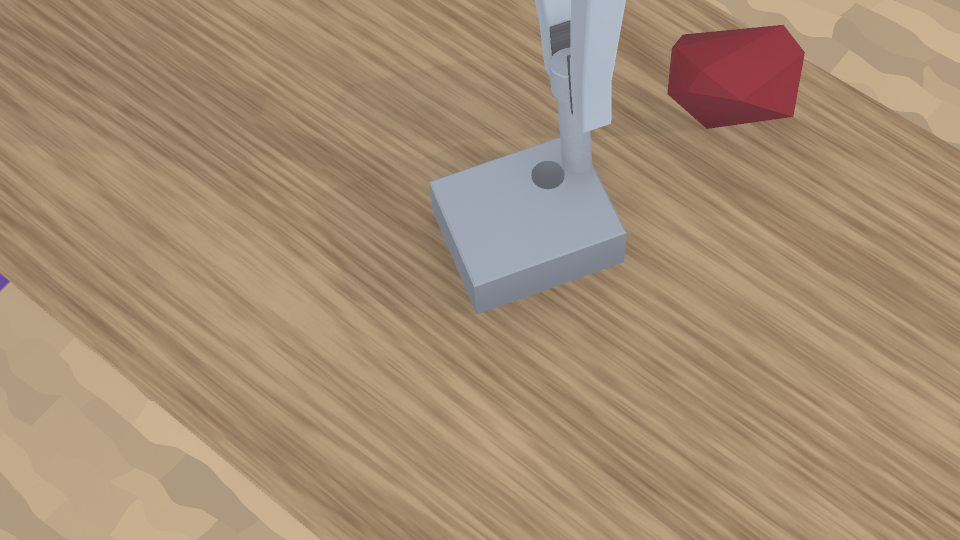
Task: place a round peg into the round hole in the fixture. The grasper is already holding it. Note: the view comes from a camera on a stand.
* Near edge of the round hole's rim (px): (547, 189)
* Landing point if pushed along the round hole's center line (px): (577, 165)
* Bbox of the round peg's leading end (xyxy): [565, 156, 588, 173]
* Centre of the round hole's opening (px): (547, 174)
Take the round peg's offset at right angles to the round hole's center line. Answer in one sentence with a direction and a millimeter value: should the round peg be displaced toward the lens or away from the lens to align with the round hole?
It should be displaced 4.3 mm toward the lens.
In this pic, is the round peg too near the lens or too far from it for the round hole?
Too far
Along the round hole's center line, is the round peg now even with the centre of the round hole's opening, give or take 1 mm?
Yes
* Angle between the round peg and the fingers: 1.8°
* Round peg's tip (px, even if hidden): (577, 164)
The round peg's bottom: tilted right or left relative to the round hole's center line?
Right
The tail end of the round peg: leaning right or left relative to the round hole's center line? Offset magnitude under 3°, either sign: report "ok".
Left
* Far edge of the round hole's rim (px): (548, 160)
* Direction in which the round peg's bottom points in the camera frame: [0.10, 0.61, 0.79]
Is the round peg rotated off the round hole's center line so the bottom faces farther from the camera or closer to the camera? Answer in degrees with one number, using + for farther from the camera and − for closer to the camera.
-9.1
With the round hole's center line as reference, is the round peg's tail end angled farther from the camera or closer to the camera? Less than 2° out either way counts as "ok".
Farther
